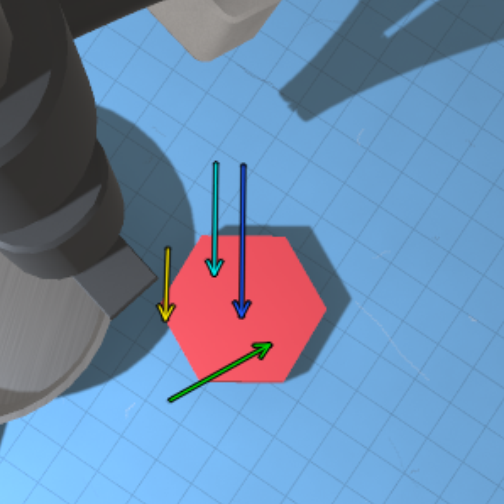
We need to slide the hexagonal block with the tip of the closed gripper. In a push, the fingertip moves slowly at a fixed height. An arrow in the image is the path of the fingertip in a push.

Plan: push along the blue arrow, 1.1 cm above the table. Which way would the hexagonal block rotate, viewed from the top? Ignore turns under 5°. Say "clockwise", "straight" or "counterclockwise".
straight
